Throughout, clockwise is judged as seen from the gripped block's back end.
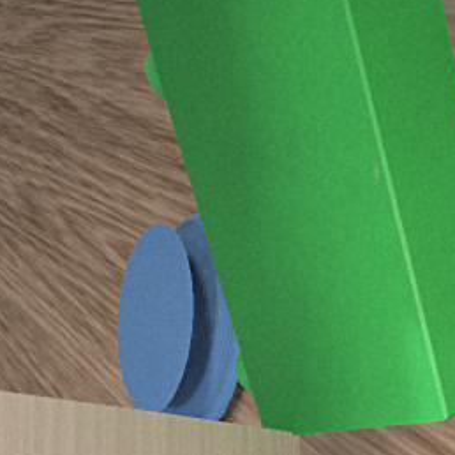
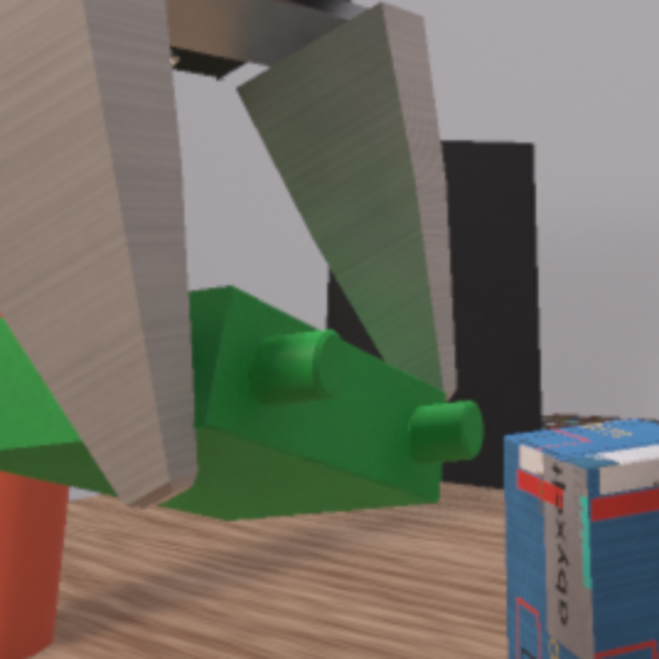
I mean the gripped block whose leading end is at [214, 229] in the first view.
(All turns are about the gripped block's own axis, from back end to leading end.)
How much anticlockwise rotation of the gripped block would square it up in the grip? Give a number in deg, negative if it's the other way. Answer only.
-18
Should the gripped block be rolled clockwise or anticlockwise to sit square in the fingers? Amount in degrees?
18 degrees clockwise
